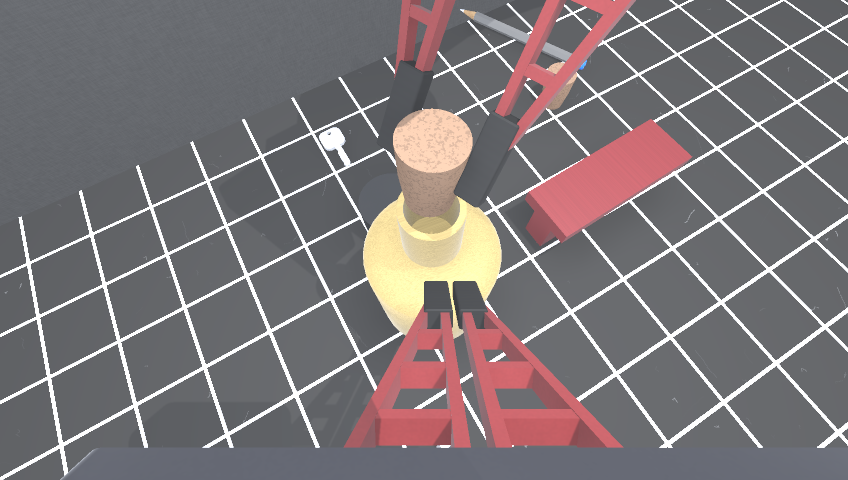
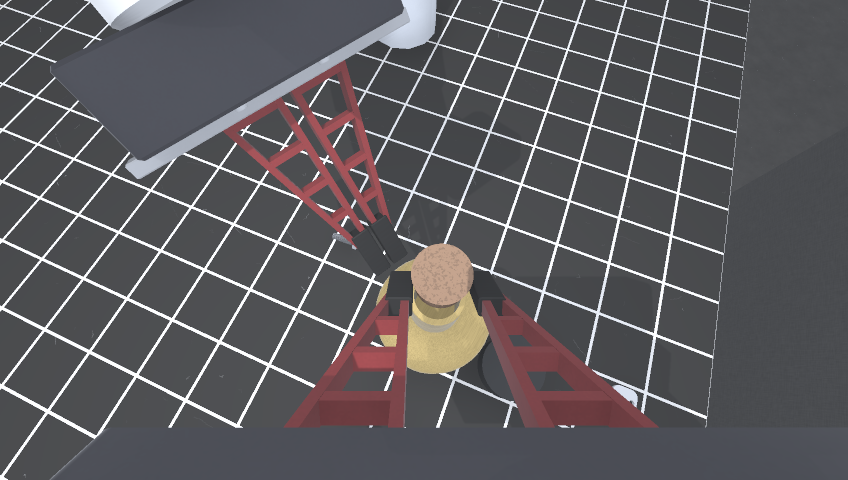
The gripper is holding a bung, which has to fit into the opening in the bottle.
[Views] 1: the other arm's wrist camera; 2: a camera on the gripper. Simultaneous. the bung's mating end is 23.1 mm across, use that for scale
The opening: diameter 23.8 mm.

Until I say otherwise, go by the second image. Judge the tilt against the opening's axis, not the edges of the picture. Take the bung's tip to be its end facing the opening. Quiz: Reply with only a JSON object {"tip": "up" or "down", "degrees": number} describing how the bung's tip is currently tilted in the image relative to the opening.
{"tip": "up", "degrees": 3.2}

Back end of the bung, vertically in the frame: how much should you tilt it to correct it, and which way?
3.2°, up

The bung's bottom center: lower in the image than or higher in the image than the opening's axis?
higher

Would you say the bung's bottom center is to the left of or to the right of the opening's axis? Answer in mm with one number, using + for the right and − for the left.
0
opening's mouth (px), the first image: (431, 207)
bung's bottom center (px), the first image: (429, 195)
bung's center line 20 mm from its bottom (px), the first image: (431, 164)
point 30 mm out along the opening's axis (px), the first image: (431, 167)
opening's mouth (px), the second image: (437, 295)
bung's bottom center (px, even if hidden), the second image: (438, 287)
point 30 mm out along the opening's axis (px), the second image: (440, 281)
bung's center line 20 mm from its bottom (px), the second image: (440, 279)
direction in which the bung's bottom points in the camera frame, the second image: [0.02, 0.31, 0.95]
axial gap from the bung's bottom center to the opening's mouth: 12 mm
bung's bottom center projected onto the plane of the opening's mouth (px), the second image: (437, 292)
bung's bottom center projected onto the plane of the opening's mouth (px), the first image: (429, 209)
